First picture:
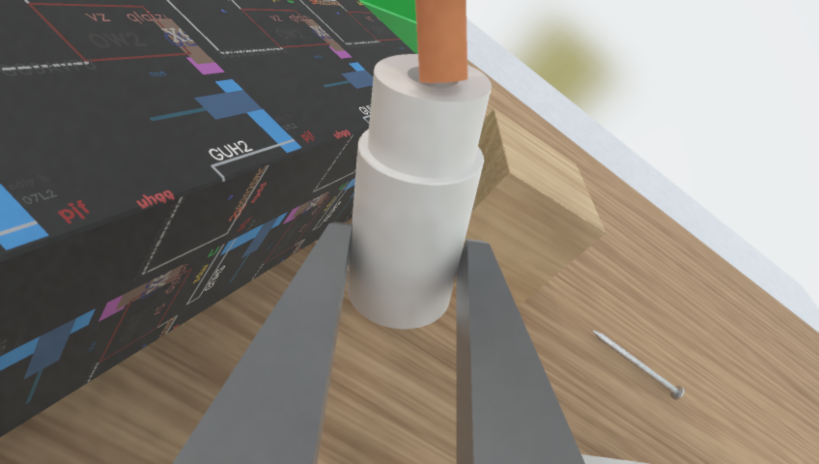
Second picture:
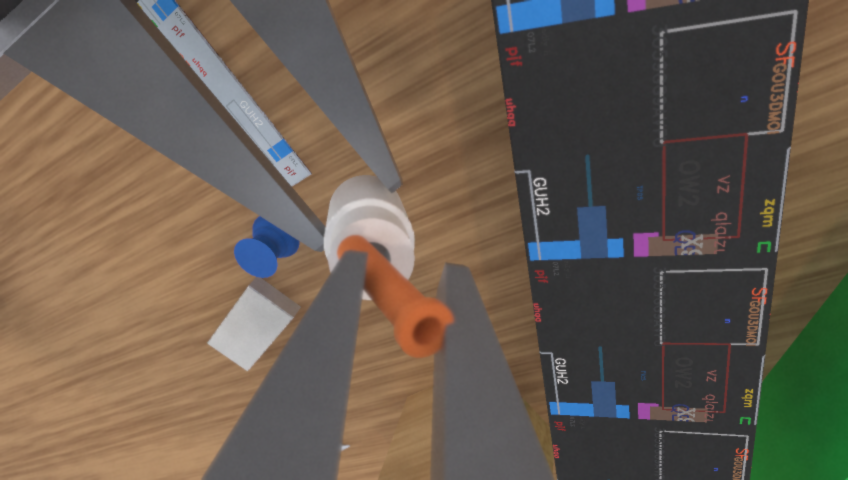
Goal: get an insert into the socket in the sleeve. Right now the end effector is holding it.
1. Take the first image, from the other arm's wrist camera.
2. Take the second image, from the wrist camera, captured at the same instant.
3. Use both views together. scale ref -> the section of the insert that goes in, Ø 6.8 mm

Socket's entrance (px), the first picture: (433, 76)
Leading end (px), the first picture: (443, 80)
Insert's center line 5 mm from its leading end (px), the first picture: (442, 42)
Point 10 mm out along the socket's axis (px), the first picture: (444, 5)
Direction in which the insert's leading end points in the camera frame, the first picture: [0.06, 0.94, 0.35]
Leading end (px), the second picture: (353, 250)
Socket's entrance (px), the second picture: (371, 260)
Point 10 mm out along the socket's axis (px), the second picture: (373, 276)
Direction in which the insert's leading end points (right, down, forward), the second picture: [-0.44, -0.34, 0.83]
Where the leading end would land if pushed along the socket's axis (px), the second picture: (353, 248)
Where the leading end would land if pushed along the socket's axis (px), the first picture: (442, 89)
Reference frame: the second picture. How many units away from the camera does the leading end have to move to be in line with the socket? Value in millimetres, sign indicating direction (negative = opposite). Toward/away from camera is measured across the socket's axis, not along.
3
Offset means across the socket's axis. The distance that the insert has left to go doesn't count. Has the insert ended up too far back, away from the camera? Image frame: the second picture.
No
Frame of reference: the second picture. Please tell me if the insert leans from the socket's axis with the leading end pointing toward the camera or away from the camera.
Toward
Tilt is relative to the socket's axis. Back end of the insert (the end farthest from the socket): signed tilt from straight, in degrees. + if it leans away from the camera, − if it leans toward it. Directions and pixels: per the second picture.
7°
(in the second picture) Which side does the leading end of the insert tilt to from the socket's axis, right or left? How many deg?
Left, 19°
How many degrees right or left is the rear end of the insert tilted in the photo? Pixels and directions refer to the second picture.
19° right.
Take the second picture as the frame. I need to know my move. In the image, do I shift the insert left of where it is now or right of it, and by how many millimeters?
Right of it, 4 mm
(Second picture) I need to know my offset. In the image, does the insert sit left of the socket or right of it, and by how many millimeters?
Left of it, 4 mm
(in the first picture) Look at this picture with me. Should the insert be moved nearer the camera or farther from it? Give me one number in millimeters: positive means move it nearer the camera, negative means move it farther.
-4 mm
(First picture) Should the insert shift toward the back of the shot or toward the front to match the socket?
Toward the back
